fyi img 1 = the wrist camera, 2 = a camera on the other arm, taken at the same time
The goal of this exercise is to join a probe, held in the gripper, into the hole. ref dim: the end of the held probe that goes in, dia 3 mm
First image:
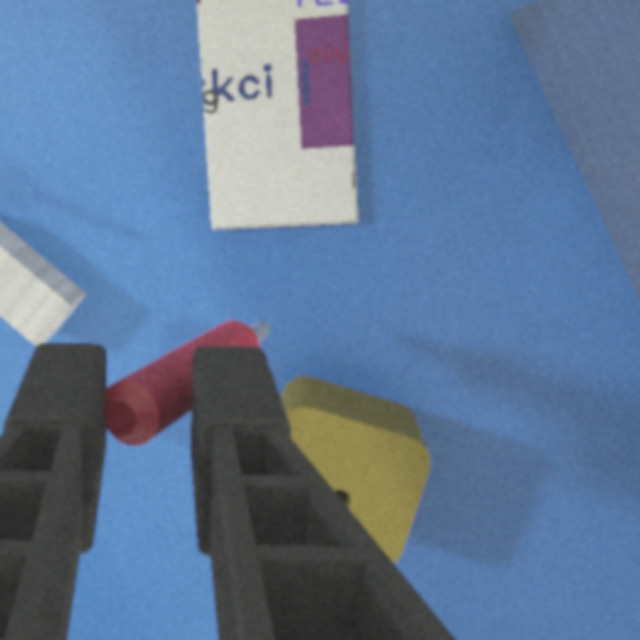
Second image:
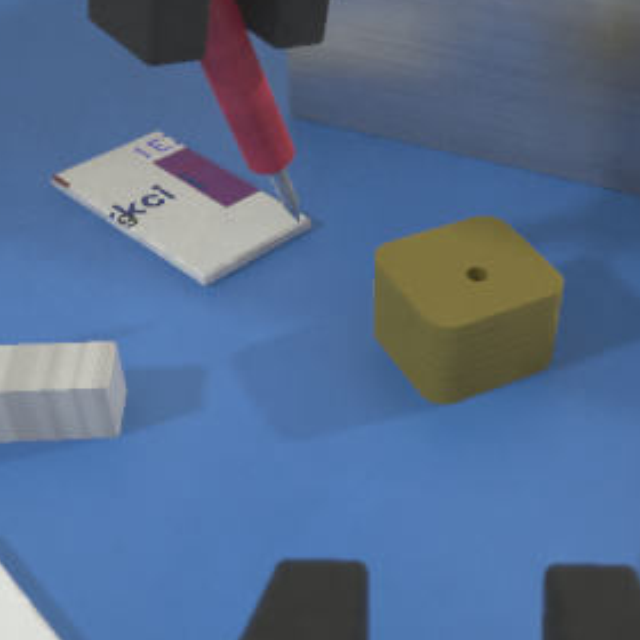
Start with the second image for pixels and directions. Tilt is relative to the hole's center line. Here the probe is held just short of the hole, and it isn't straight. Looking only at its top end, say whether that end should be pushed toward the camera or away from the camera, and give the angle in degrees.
Away from the camera, 12°
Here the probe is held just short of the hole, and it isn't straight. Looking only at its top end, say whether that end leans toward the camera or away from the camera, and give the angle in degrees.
Toward the camera, 12°
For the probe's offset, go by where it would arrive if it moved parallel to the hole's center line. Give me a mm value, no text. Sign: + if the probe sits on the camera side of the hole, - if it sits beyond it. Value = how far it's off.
-15
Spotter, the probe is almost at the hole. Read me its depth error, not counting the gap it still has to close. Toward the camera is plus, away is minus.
-15 mm
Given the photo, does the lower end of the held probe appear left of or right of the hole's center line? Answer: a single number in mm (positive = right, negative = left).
-32
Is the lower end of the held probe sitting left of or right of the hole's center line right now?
left
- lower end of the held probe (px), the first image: [269, 324]
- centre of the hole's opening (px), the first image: [340, 500]
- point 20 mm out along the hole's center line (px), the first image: [346, 559]
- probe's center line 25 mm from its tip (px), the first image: [212, 360]
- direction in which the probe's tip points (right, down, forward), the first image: [0.48, -0.10, 0.87]
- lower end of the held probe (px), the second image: [298, 220]
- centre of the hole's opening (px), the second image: [477, 274]
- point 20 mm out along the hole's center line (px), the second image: [485, 174]
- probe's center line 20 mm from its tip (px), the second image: [262, 137]
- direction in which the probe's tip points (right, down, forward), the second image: [0.17, 0.56, 0.81]
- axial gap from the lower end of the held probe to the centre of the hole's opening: 0 mm
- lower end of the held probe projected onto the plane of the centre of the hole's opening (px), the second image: [298, 221]
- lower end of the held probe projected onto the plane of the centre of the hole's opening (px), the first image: [269, 324]
